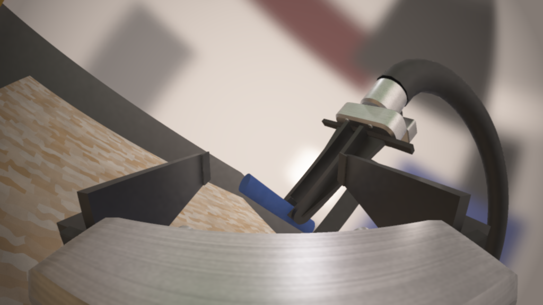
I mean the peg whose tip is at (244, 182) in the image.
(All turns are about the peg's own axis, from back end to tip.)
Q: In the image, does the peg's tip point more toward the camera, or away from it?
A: toward
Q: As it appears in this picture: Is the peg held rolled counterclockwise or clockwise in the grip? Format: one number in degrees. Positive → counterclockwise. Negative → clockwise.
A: 30
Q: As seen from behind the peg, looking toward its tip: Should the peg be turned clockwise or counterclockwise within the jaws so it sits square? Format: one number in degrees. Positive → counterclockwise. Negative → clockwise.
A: 30
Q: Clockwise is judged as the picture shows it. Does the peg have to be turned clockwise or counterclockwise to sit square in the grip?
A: clockwise
